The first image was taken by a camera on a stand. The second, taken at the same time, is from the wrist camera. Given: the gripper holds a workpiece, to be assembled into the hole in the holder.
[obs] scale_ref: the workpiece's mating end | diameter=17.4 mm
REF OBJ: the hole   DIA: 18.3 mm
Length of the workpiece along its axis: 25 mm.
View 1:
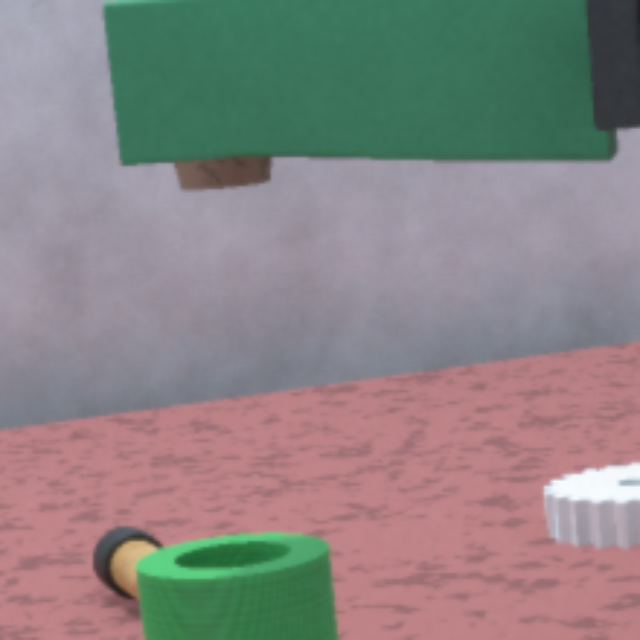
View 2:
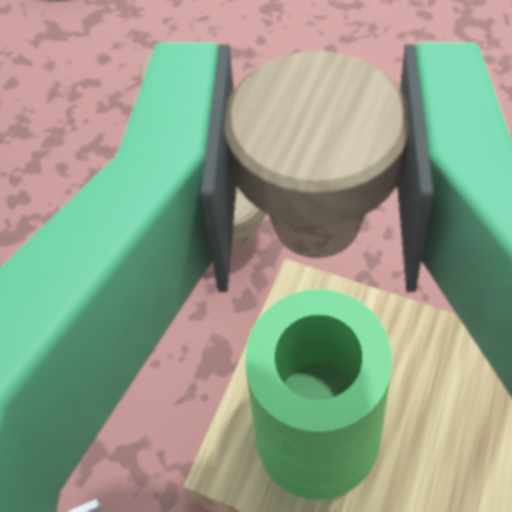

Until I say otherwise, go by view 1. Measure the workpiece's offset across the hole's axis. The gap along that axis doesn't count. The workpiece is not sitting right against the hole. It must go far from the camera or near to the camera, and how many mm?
Far from the camera, by 2 mm.

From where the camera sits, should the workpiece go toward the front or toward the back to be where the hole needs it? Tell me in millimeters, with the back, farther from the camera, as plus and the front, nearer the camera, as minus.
+2 mm

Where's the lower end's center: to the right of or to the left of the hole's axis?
right

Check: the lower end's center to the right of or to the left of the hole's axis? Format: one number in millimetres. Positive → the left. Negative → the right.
-5

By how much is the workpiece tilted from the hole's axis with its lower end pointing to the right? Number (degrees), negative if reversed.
0
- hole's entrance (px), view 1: (232, 555)
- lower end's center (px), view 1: (225, 184)
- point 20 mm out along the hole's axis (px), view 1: (218, 428)
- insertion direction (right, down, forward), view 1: [0.09, 0.96, 0.25]
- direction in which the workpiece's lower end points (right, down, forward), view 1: [0.09, 0.96, 0.25]
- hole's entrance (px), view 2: (318, 355)
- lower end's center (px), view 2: (316, 219)
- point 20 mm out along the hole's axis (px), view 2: (318, 307)
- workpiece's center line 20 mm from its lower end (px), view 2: (316, 135)
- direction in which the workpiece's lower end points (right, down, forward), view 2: [0.00, 0.71, 0.70]
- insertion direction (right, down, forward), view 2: [0.00, 0.71, 0.70]
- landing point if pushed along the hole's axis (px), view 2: (316, 380)
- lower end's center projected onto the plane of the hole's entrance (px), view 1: (264, 553)

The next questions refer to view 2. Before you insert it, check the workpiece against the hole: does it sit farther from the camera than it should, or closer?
Closer

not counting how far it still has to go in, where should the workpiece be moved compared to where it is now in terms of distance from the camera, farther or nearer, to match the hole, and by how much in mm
farther, 5 mm
